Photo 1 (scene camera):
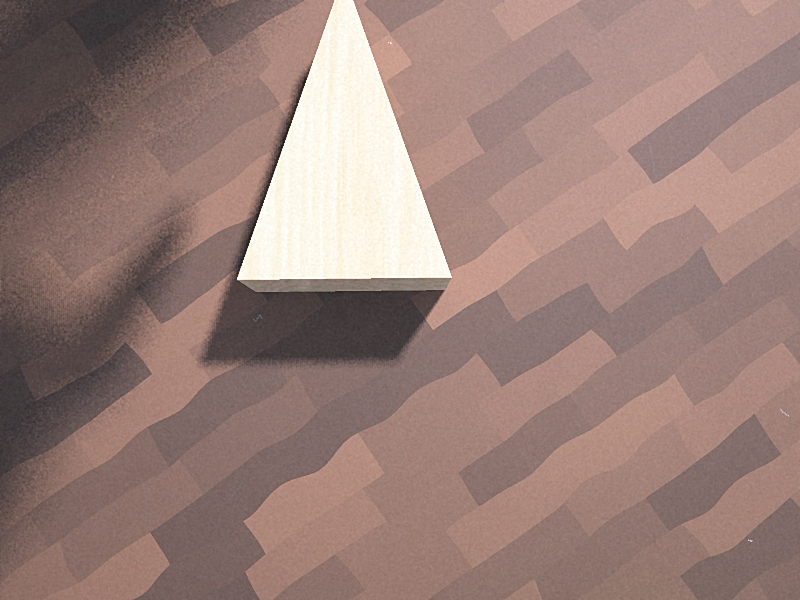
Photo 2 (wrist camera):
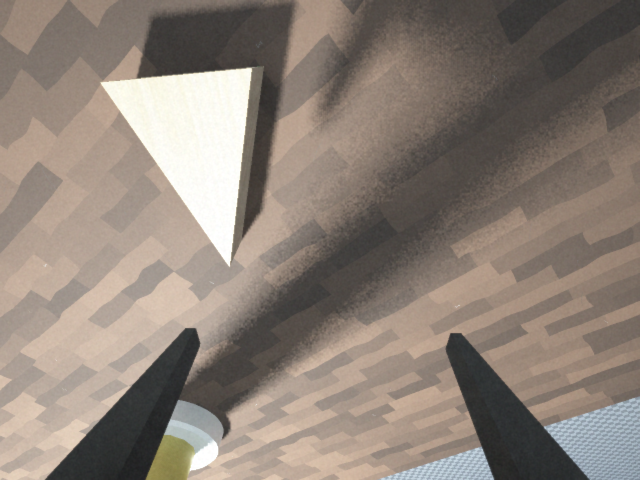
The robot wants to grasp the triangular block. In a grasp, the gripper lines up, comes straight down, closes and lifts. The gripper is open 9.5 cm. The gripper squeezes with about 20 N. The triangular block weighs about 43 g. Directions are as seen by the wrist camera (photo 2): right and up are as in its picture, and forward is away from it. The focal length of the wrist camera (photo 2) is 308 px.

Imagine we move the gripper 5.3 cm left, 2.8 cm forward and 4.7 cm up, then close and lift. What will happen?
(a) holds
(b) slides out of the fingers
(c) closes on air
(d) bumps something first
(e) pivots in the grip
c

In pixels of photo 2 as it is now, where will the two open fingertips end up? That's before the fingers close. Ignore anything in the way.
[109, 217] and [310, 220]

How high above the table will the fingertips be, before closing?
3.0 cm

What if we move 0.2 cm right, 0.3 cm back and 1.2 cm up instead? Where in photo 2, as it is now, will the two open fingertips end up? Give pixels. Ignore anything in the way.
[200, 306] and [456, 311]

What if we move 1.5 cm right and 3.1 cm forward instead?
[255, 315] and [453, 319]

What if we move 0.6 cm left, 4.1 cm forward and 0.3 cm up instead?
[217, 305] and [402, 308]

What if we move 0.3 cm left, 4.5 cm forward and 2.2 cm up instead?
[225, 267] and [405, 270]

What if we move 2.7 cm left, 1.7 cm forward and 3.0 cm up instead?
[152, 255] and [369, 259]

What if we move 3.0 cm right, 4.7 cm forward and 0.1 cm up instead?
[288, 306] and [467, 309]
